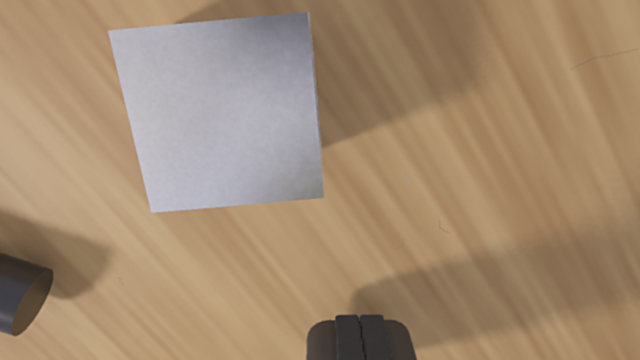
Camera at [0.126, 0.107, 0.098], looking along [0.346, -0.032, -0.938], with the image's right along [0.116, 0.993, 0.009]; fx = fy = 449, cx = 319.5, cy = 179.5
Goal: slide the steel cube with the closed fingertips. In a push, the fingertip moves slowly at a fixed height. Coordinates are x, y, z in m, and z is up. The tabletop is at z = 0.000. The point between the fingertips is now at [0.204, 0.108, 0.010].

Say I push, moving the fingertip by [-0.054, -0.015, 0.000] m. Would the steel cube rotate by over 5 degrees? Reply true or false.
false

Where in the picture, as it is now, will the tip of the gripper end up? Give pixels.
[262, 145]

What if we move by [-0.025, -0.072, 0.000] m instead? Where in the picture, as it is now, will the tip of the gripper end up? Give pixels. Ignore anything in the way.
[36, 295]

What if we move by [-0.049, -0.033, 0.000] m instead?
[177, 178]
